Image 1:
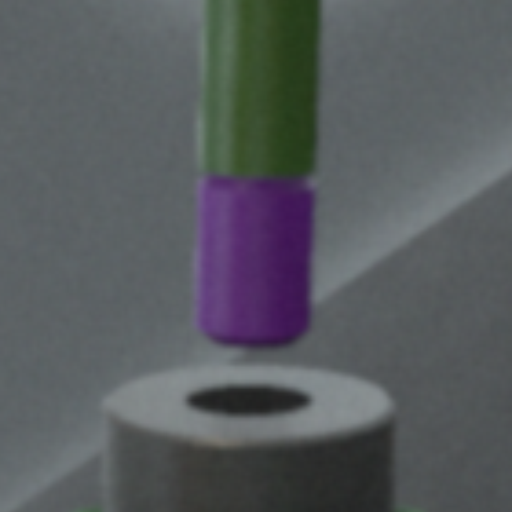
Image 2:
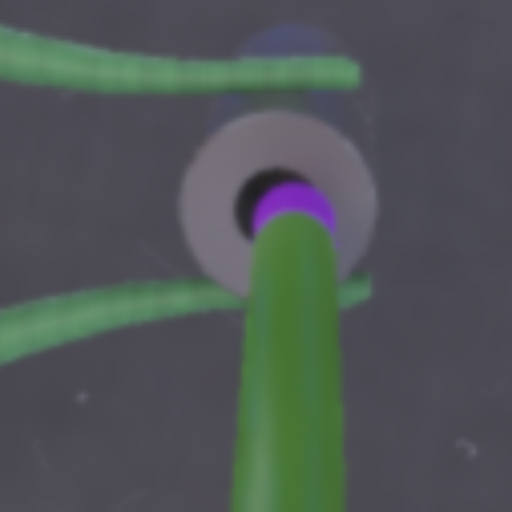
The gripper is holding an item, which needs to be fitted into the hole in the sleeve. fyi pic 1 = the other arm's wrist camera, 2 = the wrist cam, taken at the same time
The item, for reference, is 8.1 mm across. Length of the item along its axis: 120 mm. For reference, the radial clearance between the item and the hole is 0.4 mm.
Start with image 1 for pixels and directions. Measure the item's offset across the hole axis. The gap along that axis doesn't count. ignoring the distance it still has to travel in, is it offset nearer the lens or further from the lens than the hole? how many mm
further from the lens, 1.9 mm

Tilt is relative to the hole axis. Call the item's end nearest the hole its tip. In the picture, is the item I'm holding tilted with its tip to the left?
Yes

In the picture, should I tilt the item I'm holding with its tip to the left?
No
